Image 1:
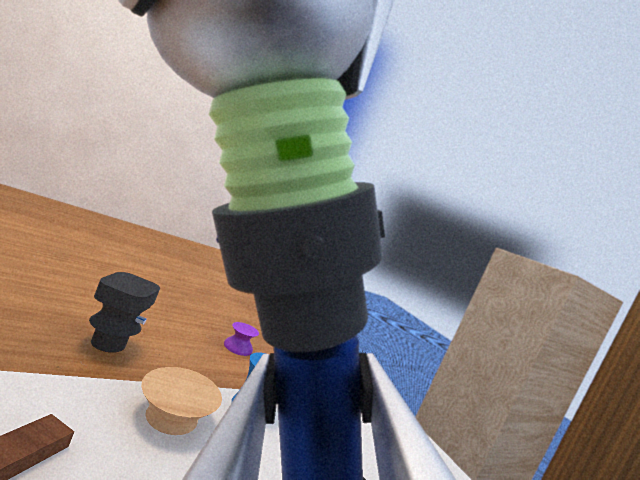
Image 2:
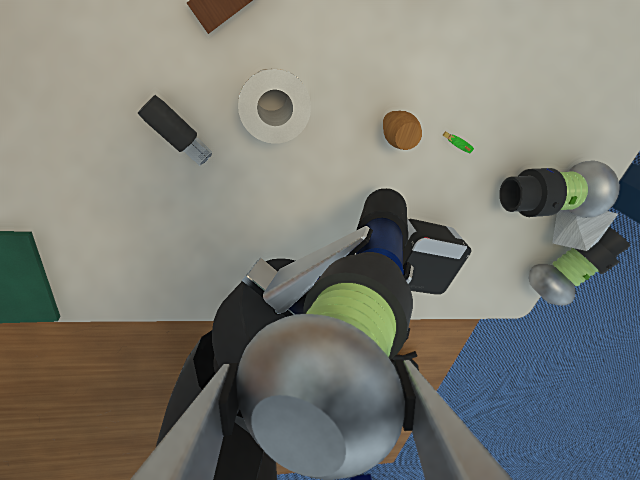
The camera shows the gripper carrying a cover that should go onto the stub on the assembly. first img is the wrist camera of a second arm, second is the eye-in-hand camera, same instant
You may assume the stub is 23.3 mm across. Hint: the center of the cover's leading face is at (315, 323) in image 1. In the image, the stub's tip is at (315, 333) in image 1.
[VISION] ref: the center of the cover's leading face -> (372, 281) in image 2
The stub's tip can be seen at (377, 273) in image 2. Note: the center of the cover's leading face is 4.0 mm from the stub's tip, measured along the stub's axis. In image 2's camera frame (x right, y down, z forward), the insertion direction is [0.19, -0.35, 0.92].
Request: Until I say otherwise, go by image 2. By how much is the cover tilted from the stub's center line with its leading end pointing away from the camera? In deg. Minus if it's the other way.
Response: -1
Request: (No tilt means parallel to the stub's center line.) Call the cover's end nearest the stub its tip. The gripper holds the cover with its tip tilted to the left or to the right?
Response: The tip is tilted to the right.
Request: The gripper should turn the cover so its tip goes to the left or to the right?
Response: So the tip goes to the left.
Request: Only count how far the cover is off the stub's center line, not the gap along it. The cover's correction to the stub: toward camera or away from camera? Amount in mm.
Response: Toward camera, 2 mm.
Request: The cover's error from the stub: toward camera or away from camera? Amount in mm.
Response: Away from camera, 2 mm.
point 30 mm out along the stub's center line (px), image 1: (310, 224)
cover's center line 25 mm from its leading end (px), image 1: (299, 231)
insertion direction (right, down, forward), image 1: [0.04, 0.99, 0.14]
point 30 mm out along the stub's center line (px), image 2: (372, 307)
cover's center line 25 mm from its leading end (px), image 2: (358, 309)
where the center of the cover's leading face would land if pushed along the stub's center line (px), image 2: (373, 277)
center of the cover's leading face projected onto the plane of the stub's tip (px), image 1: (315, 337)
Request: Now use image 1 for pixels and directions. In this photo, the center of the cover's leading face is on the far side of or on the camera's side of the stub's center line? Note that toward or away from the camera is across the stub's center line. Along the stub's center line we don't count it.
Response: camera's side
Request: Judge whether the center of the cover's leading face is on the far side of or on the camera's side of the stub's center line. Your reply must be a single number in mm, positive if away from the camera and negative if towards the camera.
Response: -3
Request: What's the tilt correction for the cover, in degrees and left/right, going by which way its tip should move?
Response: 6° left
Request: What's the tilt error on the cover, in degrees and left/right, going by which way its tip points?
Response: 6° right
